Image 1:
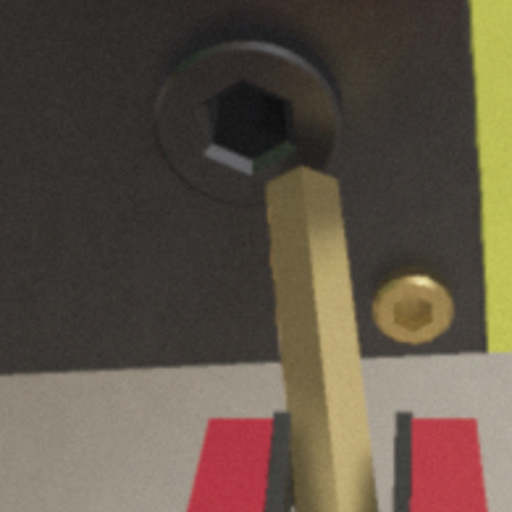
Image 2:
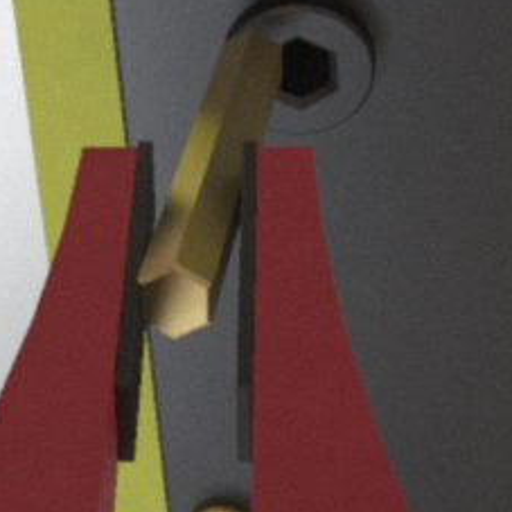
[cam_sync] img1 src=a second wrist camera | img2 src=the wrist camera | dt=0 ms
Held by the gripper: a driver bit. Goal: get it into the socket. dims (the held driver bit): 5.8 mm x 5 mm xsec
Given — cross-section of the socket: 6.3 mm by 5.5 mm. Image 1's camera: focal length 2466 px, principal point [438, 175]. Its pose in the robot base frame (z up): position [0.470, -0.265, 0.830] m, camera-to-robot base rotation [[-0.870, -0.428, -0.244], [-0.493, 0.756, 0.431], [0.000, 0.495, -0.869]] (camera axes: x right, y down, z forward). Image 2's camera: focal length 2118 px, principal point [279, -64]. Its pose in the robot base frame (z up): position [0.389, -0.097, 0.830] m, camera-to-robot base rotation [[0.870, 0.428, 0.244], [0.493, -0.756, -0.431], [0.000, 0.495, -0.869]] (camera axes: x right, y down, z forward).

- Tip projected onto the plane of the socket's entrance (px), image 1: [304, 171]
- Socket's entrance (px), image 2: [298, 73]
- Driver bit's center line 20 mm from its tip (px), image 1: [323, 391]
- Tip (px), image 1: [301, 194]
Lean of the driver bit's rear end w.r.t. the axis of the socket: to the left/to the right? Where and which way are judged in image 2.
Left
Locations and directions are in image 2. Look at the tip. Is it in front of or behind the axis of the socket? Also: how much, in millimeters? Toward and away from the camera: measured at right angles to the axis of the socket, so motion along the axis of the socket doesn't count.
4 mm in front
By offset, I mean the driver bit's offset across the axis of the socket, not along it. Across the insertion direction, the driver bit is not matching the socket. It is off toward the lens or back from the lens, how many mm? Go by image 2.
Toward the lens, 4 mm.
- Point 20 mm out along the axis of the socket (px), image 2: [300, 212]
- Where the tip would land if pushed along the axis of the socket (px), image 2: [253, 38]
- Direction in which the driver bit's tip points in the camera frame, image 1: [-0.11, -0.64, 0.76]
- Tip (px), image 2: [252, 58]
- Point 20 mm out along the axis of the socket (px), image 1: [226, 275]
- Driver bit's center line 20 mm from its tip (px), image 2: [220, 159]
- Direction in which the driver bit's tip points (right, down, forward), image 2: [0.11, -0.33, 0.94]
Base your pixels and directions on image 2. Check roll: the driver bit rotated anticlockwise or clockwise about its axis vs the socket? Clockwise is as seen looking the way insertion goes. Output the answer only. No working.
Clockwise
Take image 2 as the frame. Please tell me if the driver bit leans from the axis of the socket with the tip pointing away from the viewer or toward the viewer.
Away
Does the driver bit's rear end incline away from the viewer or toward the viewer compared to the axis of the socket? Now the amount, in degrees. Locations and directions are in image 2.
10 deg toward
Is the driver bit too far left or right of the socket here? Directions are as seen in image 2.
left
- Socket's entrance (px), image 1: [247, 127]
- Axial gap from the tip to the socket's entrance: 3 mm
